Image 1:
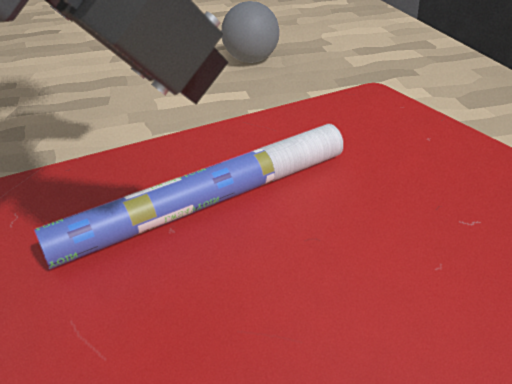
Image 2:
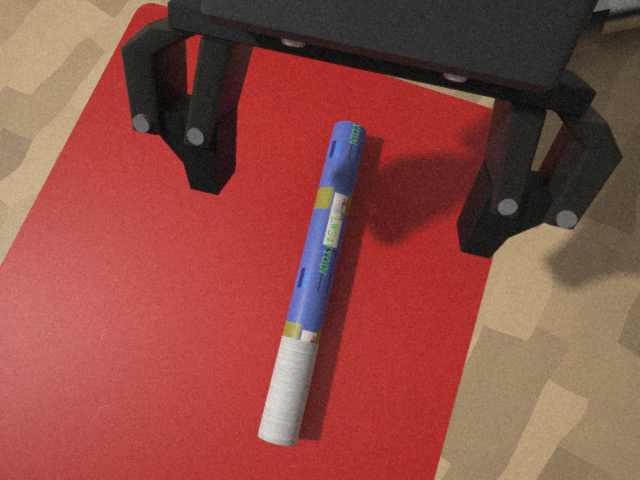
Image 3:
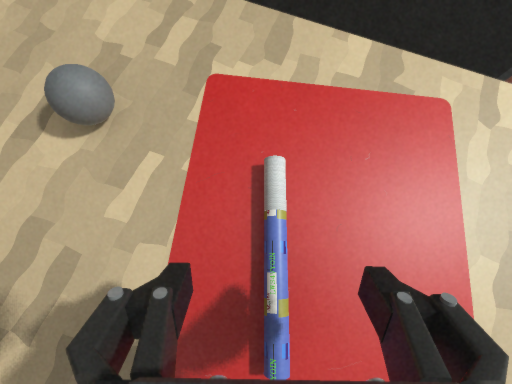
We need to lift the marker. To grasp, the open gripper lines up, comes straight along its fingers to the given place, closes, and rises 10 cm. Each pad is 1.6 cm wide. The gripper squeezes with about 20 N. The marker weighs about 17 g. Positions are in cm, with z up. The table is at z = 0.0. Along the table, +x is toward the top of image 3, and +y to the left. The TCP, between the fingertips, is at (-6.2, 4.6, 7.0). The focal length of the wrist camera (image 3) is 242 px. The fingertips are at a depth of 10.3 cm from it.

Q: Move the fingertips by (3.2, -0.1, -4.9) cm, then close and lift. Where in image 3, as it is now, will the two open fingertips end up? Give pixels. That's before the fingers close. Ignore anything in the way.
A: (215, 220) and (324, 222)

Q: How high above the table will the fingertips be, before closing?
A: 2.1 cm

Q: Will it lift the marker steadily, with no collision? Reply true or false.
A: false

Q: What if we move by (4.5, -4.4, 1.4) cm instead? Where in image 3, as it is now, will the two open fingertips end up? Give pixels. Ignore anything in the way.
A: (294, 166) and (465, 170)

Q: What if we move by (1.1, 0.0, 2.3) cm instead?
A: (178, 249) and (385, 253)

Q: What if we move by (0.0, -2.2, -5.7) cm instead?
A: (247, 271) and (357, 273)

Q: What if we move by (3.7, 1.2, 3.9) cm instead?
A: (131, 161) and (362, 166)

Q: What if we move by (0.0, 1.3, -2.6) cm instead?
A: (179, 274) and (315, 276)

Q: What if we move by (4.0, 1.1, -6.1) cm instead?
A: (200, 211) and (302, 213)
